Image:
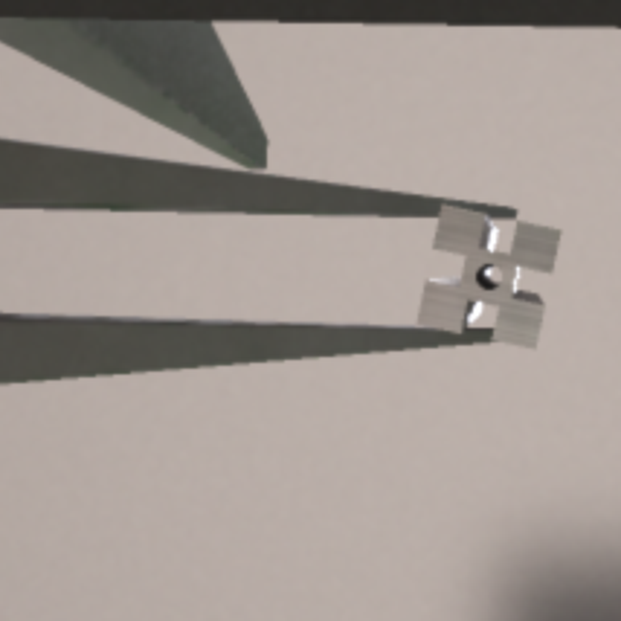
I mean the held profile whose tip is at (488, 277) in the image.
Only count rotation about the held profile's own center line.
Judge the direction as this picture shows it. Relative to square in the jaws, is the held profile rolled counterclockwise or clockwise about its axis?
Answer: Clockwise

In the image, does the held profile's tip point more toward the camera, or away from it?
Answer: Toward
